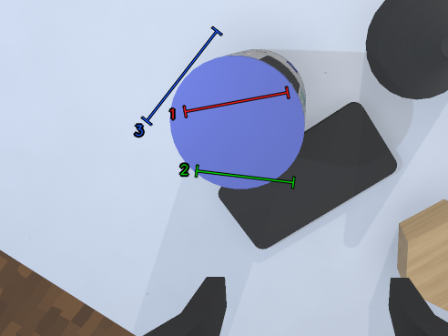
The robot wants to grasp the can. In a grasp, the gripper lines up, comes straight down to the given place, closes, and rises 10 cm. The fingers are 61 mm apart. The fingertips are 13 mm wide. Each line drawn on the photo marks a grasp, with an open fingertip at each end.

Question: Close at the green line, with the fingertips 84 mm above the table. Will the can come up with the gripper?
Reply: No.
